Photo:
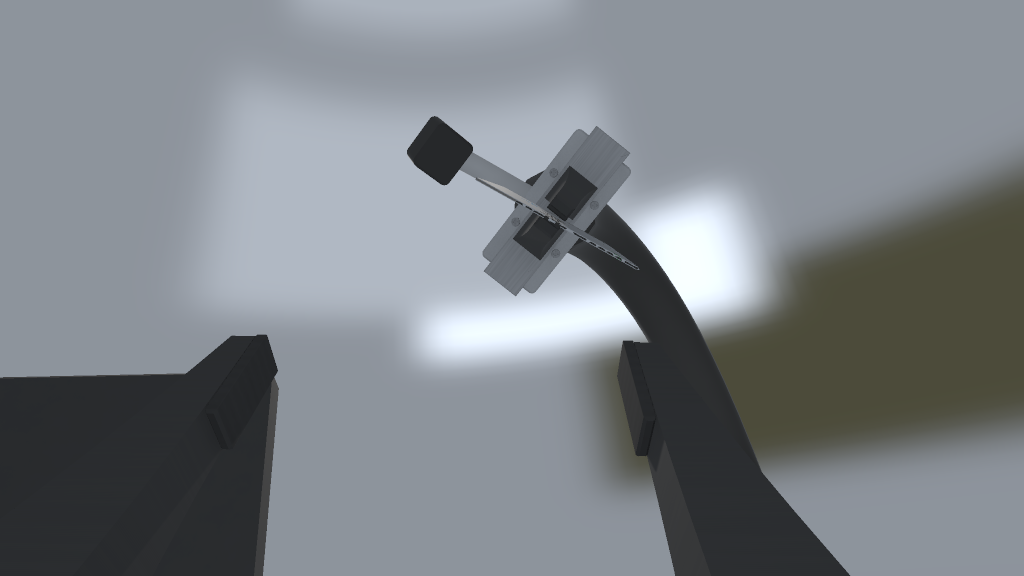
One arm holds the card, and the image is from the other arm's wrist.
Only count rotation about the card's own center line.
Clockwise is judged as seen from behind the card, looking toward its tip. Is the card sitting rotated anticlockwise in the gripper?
No
